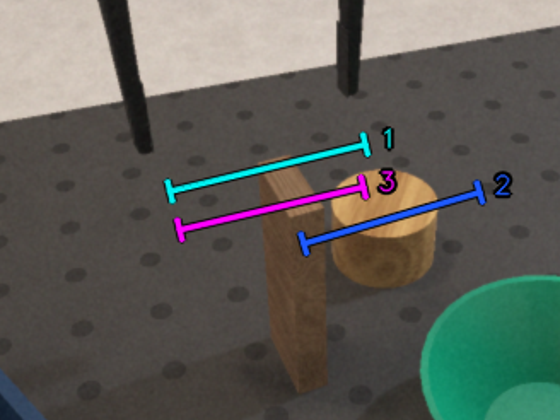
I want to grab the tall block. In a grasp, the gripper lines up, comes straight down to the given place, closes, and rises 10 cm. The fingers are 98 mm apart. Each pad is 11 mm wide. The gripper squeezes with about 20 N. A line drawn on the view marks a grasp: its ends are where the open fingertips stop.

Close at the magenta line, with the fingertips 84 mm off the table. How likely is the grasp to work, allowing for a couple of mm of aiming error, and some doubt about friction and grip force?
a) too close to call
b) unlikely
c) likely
b
